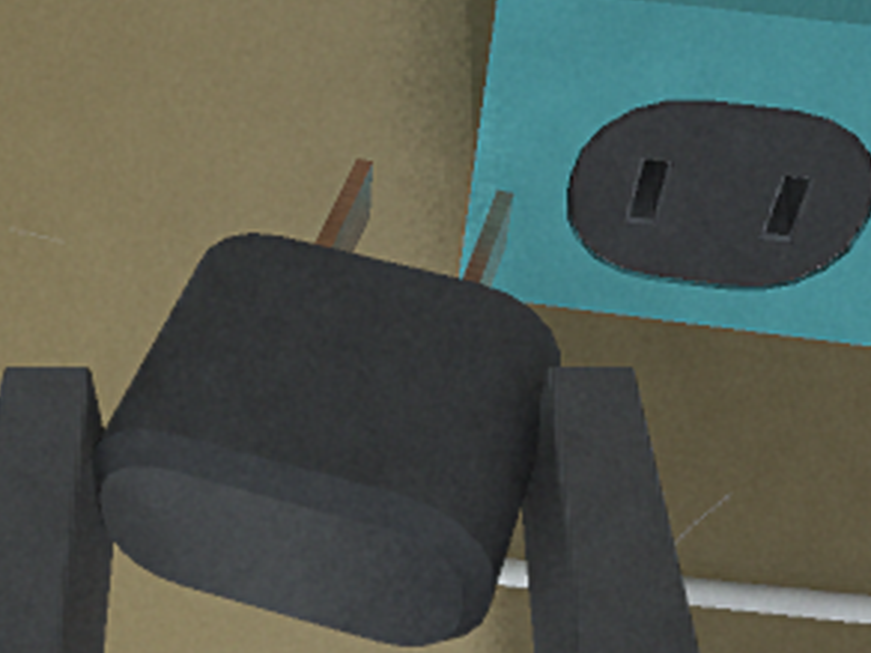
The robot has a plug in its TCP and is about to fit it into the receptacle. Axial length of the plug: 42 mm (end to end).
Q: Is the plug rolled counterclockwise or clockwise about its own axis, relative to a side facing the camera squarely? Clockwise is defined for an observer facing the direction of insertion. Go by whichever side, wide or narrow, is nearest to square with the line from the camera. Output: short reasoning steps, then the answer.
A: Across its leading end, its midline runs from (356, 184) to (510, 219)
Square to the camera, that would run from (359, 169) to (505, 233)
So it's rolled about 14° counterclockwise
Answer: Counterclockwise
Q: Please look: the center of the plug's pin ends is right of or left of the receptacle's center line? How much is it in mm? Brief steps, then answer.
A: Leading end at (432, 201), receptacle at (717, 201)
Gap along the axis ≈ 7.7 mm
Pushed straight in, it lands at (442, 144)
Its miss has a component of 279.4 px left
Scale that way ≈ 11.0 px/mm
Offset = 279.4 / 11.0 = 25.4 mm
Answer: Left, 25.4 mm
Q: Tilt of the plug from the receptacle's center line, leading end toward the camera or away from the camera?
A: Away
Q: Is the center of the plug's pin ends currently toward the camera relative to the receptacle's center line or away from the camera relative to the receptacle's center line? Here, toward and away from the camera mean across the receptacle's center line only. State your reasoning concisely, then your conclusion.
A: Leading end at (432, 201), receptacle at (717, 201)
Gap along the axis ≈ 7.7 mm
Pushed straight in, it lands at (442, 144)
Its miss has a component of 47.0 px toward the camera
Scale that way ≈ 8.43 px/mm
Offset = 47.0 / 8.43 = 5.6 mm
Answer: Toward
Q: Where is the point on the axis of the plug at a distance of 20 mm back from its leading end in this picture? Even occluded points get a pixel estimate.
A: (366, 354)
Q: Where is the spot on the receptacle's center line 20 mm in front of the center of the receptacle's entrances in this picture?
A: (718, 363)
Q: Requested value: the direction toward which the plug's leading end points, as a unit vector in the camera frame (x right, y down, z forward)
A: [0.32, -0.75, 0.58]
